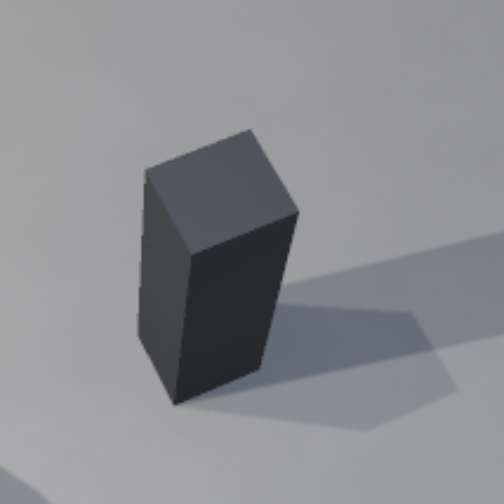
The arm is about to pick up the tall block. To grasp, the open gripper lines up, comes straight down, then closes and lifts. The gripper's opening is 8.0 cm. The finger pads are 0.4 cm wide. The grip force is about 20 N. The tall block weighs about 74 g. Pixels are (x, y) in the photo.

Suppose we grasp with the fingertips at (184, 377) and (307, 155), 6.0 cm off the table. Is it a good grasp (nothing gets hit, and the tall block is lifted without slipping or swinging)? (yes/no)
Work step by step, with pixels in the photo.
Way in: clear.
The fingers overlap it by 3.9 cm from their tips.
They meet a corner or a slope.
That's too steep for friction to hold.
Answer: no
